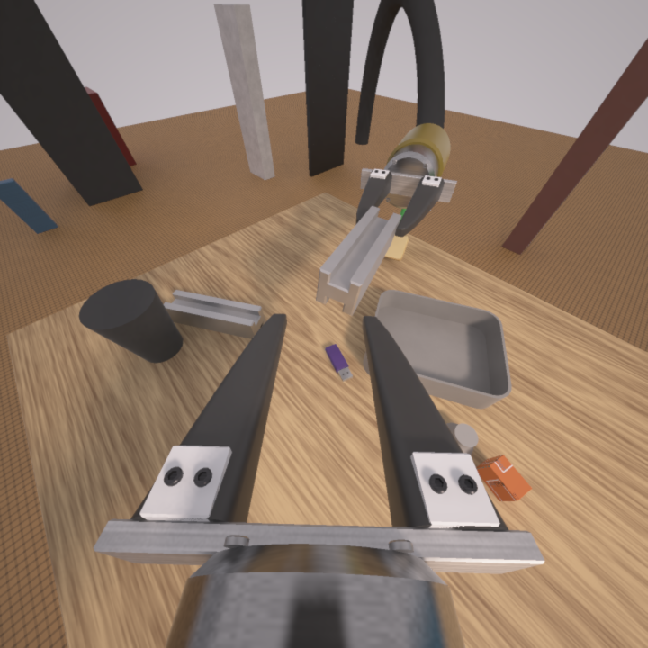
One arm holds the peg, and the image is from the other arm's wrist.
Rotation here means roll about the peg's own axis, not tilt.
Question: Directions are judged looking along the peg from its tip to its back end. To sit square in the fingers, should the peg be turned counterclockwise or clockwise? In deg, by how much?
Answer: 7 deg counterclockwise

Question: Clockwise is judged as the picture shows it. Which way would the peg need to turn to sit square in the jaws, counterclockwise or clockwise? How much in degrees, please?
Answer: 7 deg counterclockwise

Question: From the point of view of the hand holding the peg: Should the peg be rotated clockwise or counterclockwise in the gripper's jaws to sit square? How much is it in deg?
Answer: 7 deg clockwise

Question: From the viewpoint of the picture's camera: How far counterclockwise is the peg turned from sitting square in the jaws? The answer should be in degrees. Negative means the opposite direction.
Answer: -7
